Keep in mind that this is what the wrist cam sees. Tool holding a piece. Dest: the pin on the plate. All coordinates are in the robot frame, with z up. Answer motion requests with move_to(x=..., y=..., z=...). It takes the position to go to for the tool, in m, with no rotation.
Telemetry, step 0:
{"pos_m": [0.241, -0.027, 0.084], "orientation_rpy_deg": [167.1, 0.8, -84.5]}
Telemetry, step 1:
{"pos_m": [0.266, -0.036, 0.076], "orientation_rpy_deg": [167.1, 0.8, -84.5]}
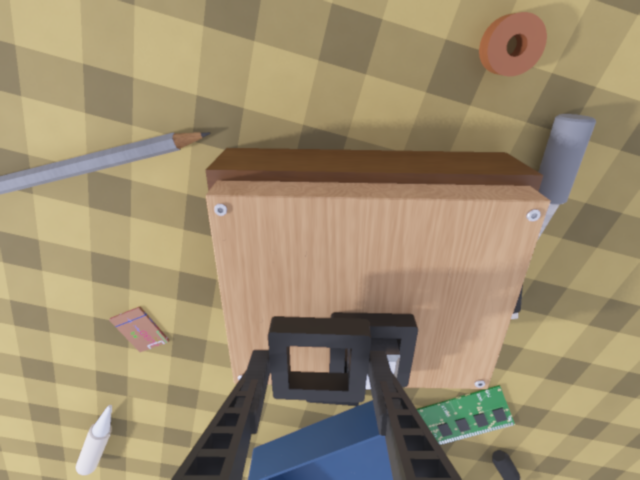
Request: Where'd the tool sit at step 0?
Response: [0.241, -0.027, 0.084]
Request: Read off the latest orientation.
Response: [167.1, 0.8, -84.5]
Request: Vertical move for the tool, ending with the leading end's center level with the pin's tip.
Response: move_to(x=0.266, y=-0.036, z=0.075)
